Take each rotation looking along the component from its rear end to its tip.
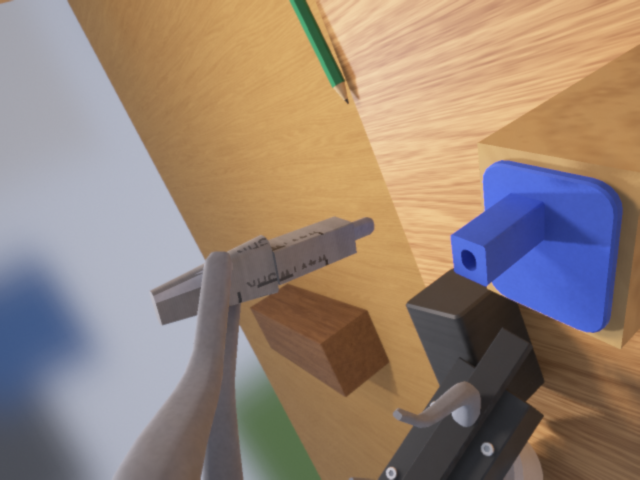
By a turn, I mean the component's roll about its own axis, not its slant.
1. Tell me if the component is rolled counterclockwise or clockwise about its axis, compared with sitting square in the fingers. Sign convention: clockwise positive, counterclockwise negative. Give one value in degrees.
-31
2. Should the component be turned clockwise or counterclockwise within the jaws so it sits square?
Clockwise
